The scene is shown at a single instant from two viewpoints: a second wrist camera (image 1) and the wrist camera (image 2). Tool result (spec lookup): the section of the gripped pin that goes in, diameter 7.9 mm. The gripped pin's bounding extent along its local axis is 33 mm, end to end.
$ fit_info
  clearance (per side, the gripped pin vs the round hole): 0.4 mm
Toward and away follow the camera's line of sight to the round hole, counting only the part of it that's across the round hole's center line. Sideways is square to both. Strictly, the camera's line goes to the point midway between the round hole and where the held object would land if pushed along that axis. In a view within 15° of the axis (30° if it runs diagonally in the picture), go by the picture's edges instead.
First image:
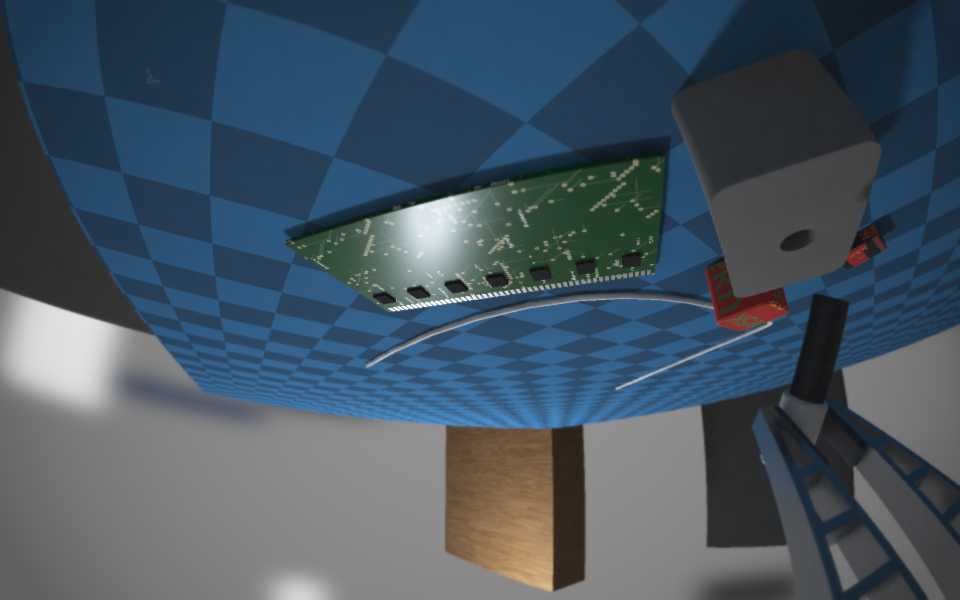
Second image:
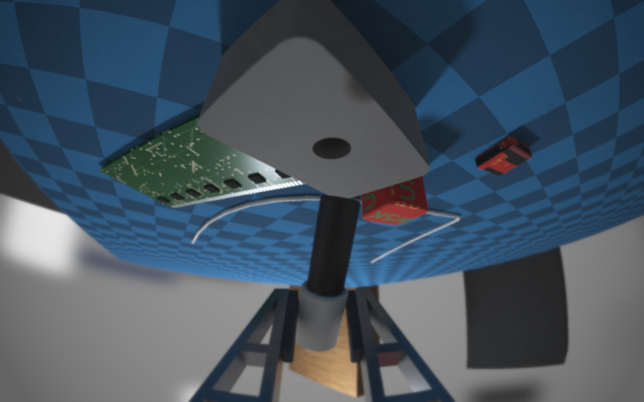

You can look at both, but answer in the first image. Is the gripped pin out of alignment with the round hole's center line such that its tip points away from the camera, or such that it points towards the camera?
Towards

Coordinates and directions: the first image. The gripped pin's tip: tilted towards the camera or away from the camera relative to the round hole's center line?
Towards

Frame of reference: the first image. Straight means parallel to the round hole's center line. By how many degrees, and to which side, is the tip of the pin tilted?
30° to the right
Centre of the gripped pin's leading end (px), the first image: (831, 297)
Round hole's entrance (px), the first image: (798, 240)
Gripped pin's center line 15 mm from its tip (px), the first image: (812, 377)
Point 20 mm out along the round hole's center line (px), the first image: (827, 337)
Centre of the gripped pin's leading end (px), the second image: (340, 199)
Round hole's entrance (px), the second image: (331, 149)
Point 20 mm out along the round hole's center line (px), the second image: (333, 236)
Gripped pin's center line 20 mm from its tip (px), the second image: (324, 291)
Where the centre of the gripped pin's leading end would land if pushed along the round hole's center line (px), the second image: (338, 142)
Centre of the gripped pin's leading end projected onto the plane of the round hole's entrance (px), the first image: (810, 234)

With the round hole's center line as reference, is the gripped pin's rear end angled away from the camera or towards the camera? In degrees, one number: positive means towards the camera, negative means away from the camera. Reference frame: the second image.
-30

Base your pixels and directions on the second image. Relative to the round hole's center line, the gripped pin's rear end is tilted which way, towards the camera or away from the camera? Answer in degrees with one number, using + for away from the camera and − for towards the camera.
30

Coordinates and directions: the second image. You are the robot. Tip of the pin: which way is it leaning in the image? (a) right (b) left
a
